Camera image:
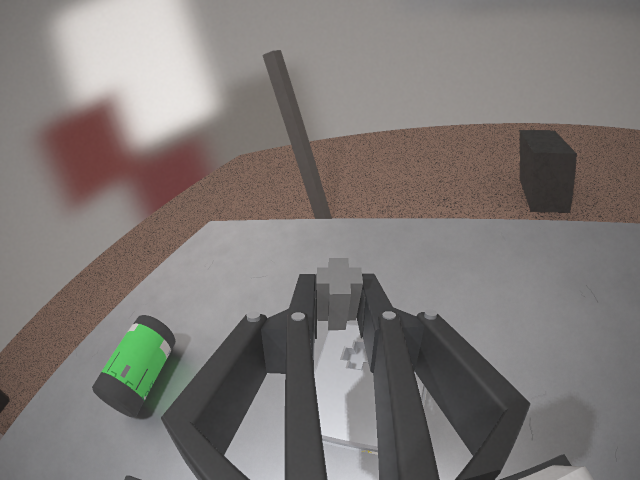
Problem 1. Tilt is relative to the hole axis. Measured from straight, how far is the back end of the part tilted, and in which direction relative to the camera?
12°, toward the camera
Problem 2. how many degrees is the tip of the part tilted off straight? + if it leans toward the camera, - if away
-12°
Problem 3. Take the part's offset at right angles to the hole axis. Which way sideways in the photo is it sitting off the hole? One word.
left
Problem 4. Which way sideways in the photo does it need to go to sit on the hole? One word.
right
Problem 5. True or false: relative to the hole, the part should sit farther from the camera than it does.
True
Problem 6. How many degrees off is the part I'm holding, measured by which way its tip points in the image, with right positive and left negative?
-15°
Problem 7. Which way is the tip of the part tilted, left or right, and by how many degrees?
Left, 15 degrees
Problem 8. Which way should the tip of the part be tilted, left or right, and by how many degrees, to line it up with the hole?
Right, 15 degrees
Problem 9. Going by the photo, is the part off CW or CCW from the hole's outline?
It's off 18° CCW.
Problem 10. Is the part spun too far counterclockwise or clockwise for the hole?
Counterclockwise
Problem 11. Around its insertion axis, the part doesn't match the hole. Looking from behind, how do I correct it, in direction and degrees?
Clockwise by 18°
